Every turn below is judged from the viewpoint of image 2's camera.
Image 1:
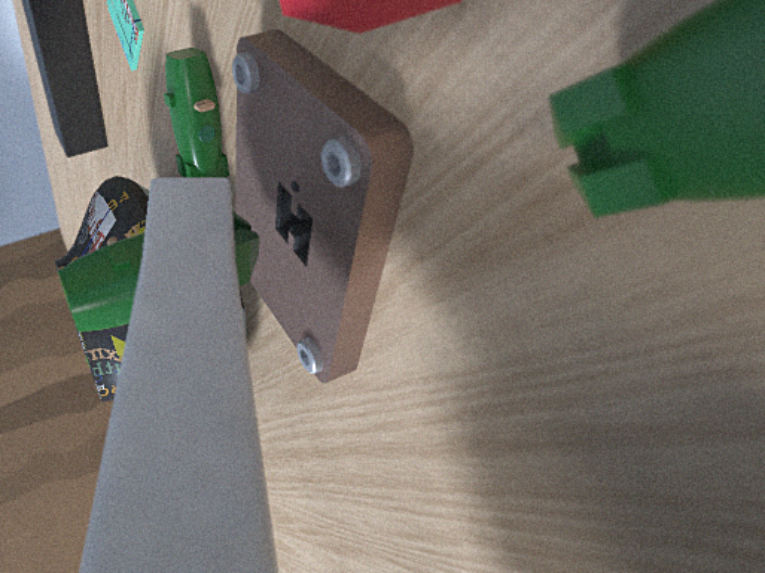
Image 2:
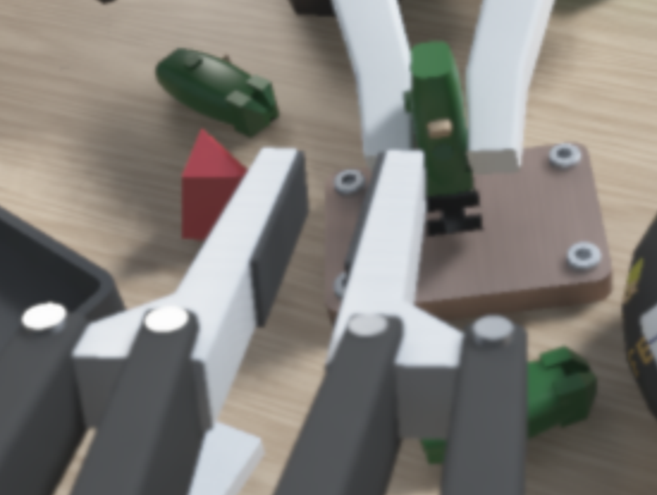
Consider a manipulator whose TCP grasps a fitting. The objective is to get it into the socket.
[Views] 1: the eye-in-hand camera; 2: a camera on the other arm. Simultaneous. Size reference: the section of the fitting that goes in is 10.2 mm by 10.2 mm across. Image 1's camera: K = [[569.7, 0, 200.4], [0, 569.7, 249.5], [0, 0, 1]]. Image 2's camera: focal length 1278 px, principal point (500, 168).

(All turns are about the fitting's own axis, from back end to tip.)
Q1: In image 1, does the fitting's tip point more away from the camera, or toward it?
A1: away
